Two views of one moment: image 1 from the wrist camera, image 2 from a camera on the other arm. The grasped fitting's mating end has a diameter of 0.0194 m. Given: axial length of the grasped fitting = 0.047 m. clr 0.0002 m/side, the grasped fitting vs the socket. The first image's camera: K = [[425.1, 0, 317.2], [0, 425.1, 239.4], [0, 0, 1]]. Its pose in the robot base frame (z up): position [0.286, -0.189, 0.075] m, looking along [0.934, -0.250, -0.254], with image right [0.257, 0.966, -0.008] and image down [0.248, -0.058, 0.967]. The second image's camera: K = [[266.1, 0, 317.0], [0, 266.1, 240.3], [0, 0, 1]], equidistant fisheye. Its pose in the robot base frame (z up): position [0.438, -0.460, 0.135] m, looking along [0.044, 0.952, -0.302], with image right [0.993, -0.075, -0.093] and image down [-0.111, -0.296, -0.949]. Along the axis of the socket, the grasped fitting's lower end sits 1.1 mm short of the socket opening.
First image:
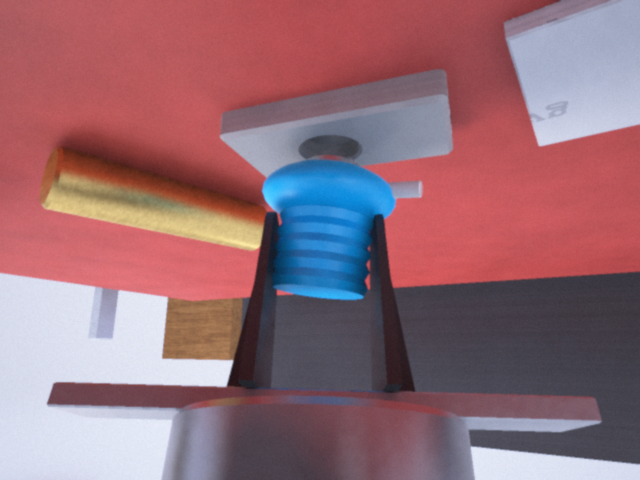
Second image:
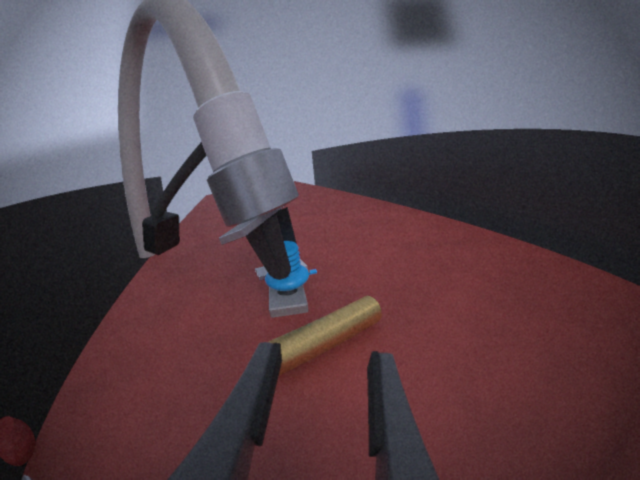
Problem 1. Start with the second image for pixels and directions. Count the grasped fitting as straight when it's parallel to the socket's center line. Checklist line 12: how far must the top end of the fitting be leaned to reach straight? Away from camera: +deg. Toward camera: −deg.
6°

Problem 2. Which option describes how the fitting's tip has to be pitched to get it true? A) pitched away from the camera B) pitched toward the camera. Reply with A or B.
B
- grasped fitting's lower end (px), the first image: (333, 155)
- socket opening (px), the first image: (330, 150)
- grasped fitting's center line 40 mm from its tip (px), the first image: (320, 271)
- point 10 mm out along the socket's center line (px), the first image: (330, 178)
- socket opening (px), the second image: (287, 290)
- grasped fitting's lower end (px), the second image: (289, 288)
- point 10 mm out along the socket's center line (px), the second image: (286, 281)
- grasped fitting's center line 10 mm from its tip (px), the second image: (287, 280)
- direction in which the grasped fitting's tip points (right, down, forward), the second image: [0.10, 0.91, 0.40]
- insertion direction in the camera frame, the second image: [0.09, 0.95, 0.30]
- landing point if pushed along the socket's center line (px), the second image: (289, 289)
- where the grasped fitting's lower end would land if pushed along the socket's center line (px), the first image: (333, 152)

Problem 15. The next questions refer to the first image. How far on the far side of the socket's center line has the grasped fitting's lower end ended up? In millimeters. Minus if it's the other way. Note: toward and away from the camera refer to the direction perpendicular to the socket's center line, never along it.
1.5

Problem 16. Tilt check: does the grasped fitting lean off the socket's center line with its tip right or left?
right

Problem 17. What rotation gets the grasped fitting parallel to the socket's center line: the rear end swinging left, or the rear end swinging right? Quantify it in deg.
right, 6°
